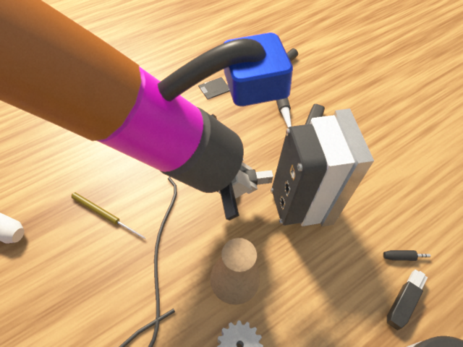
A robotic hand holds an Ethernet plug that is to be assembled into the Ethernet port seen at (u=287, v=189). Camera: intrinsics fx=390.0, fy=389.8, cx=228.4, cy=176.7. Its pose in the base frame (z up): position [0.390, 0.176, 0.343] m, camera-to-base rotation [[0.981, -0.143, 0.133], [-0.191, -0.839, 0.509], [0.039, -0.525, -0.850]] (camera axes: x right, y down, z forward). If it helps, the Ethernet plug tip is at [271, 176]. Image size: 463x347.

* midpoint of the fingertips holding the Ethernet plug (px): [250, 181]
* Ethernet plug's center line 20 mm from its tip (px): [250, 179]
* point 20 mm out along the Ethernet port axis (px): [264, 192]
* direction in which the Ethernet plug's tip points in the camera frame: [0.99, -0.12, 0.10]
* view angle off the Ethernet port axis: 74.2°
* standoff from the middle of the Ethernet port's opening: 5.7 mm

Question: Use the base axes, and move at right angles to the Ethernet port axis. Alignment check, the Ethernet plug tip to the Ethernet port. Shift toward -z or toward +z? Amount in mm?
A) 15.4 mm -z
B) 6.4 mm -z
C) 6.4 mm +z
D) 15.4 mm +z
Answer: D

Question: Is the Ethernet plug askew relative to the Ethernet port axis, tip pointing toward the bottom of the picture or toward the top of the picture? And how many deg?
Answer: down, 1.4°

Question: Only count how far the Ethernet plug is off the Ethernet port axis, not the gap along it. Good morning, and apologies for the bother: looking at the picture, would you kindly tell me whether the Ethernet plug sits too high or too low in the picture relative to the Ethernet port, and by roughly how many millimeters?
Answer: Too high, by 12.9 mm

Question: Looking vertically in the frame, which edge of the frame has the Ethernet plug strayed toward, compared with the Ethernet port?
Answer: The top edge

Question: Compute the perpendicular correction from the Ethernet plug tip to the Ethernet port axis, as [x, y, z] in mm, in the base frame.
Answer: [0.0, -23.3, 15.4]

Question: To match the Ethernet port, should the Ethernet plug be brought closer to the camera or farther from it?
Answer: Closer

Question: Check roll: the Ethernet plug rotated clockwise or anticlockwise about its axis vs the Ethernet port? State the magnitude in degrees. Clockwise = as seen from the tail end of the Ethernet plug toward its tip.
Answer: Hard to tell from this view: probably between 6.0° clockwise and 31.0° anticlockwise. I'd look again from closer, or from another side.
